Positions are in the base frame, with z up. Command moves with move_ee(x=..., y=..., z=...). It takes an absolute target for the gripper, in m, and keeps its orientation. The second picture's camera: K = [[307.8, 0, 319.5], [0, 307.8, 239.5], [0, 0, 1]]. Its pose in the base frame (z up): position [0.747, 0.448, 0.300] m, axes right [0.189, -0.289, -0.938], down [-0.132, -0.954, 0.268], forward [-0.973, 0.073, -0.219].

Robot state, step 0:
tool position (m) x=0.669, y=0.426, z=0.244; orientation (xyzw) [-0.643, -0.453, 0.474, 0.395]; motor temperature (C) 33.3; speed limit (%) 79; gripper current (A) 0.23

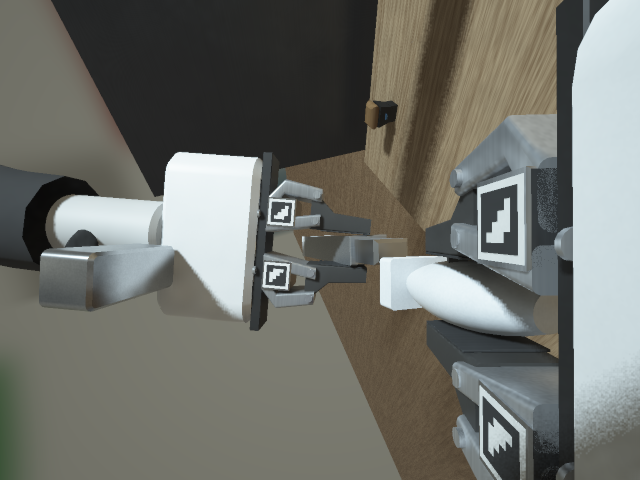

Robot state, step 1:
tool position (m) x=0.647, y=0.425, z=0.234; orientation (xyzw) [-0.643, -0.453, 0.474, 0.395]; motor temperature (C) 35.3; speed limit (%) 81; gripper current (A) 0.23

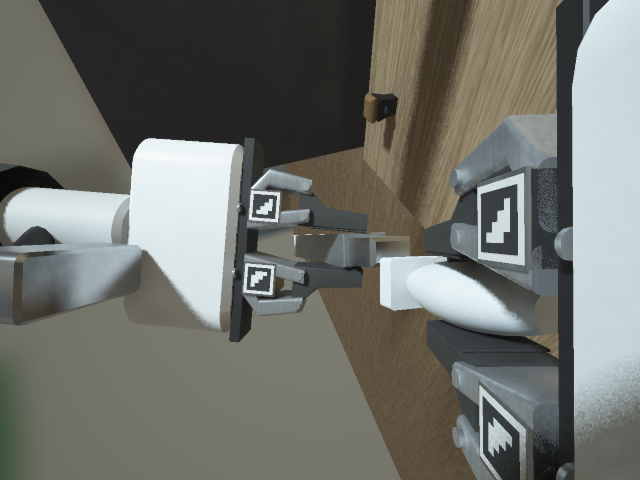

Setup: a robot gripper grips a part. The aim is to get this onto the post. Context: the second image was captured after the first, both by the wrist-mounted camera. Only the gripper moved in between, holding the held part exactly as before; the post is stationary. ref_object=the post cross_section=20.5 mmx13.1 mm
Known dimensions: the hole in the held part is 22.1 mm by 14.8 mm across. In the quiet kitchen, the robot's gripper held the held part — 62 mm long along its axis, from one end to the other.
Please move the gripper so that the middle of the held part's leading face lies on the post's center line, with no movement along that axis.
move_ee(x=0.650, y=0.439, z=0.238)
